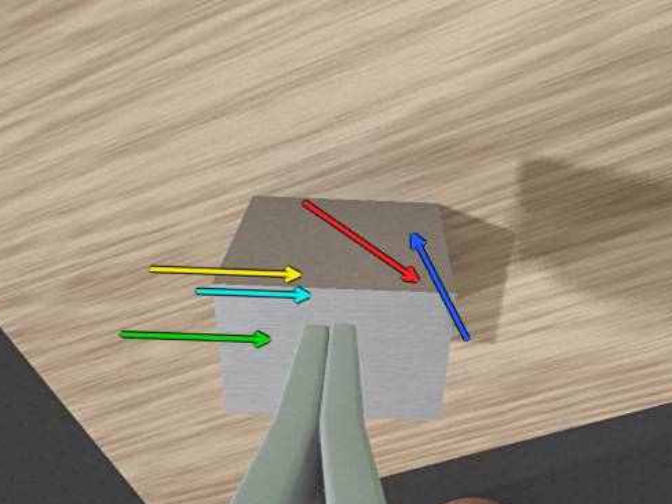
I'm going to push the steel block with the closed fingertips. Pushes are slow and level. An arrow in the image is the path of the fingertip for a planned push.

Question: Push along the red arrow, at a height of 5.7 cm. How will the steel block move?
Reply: It slides, and turns clockwise by about 20° (seen from above).

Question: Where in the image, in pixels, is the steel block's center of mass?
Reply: (340, 300)

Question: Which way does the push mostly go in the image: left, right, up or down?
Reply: right

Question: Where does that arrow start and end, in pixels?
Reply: From (305, 202) to (416, 279)
